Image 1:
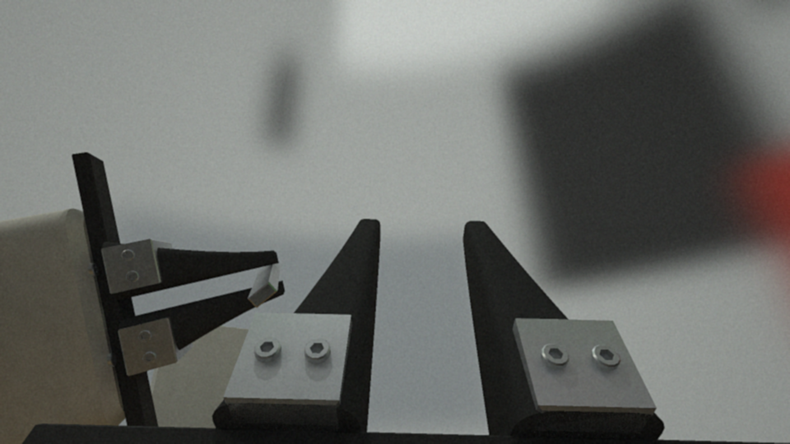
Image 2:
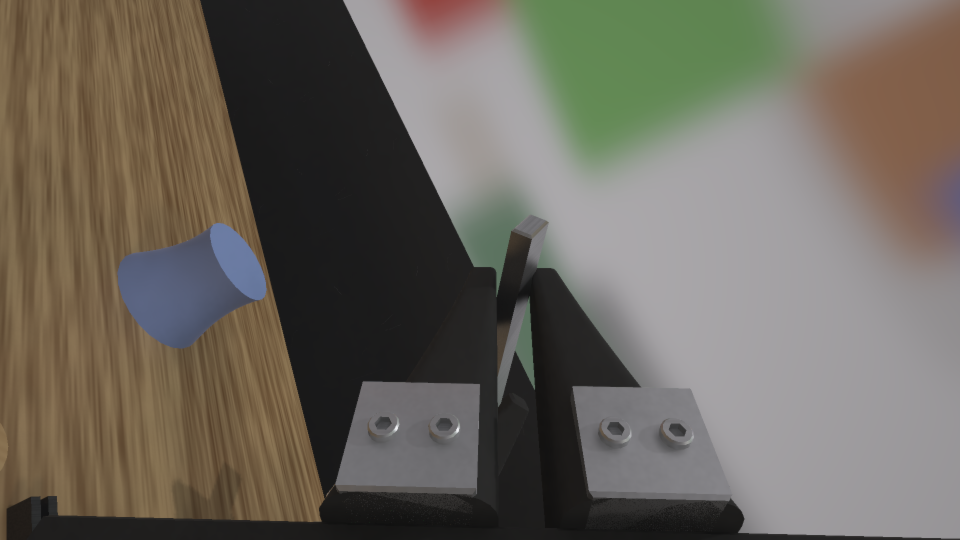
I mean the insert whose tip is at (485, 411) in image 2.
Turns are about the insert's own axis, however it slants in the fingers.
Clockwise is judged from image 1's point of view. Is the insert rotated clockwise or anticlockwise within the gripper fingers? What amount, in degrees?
Anticlockwise, 27°

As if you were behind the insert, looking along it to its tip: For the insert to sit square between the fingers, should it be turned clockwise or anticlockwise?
Anticlockwise

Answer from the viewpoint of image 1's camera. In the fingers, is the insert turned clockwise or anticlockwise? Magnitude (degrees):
Anticlockwise, 27°

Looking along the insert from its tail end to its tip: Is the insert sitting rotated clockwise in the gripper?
Yes
